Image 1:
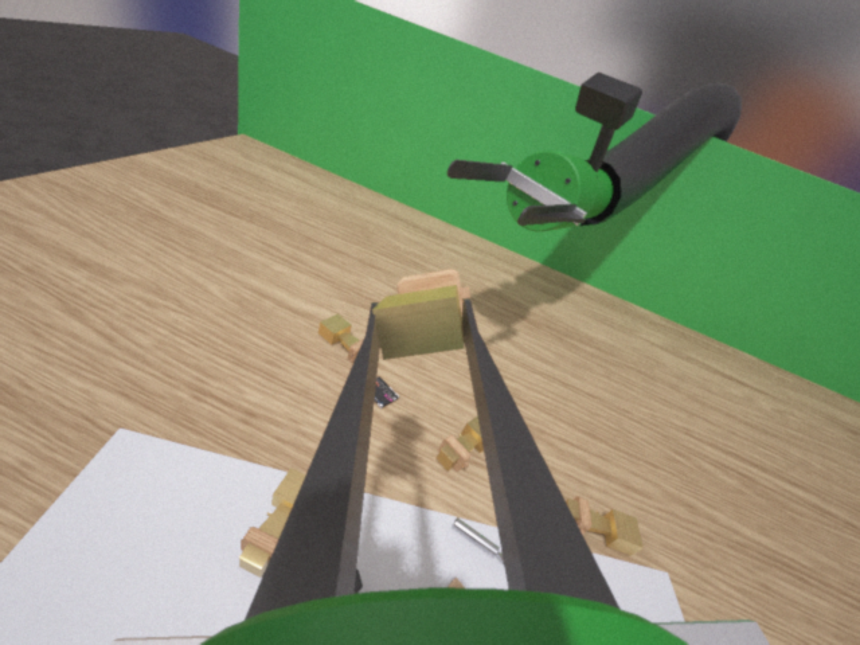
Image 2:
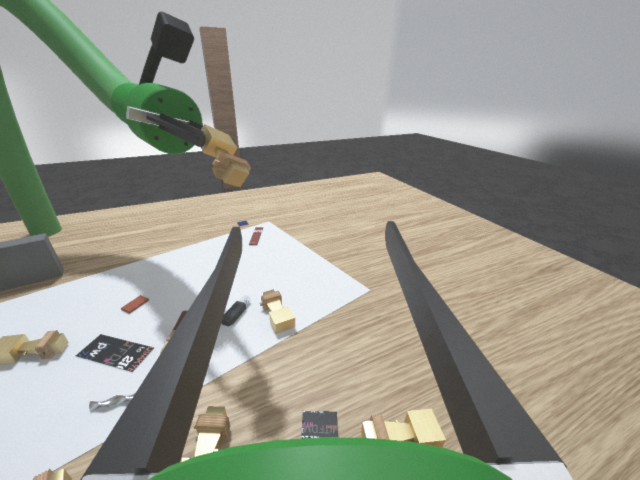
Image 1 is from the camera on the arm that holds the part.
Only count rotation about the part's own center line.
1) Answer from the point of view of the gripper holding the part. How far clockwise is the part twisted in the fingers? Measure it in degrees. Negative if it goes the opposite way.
-8.4

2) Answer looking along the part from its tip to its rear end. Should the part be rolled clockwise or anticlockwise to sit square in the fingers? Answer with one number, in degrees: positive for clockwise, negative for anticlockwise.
-8.4

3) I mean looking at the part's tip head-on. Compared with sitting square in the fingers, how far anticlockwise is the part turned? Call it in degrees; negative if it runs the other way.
-8.4

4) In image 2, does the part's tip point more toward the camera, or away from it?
Toward

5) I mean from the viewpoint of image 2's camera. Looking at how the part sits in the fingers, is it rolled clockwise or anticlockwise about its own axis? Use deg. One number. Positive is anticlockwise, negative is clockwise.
-8.4
